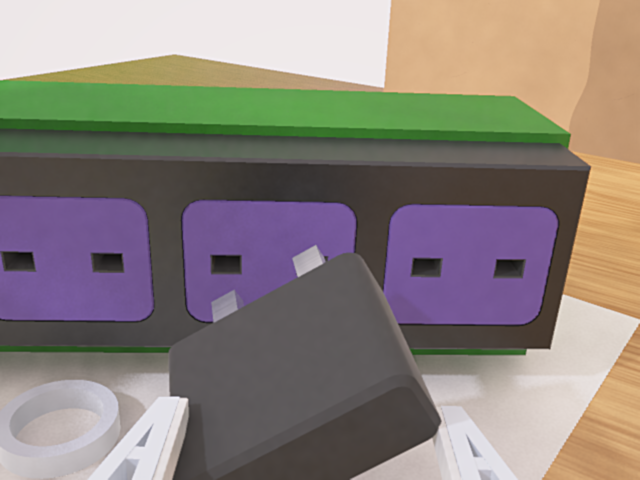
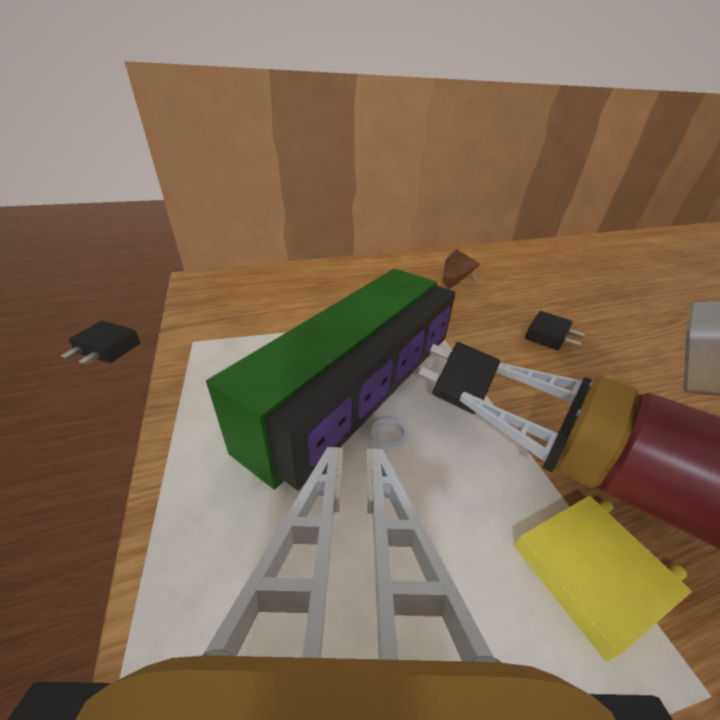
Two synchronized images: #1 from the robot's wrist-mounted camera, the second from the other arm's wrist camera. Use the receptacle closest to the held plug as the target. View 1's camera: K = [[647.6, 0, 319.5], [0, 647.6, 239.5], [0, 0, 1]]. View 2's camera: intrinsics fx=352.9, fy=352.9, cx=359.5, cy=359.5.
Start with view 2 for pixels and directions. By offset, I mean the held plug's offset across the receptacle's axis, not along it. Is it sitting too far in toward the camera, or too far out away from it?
Too far in toward the camera
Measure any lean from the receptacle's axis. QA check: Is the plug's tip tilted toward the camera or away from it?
The tip is tilted 13° toward the camera.
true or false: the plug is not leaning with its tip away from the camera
true
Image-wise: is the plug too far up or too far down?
Too far up
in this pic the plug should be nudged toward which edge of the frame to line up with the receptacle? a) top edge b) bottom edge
b
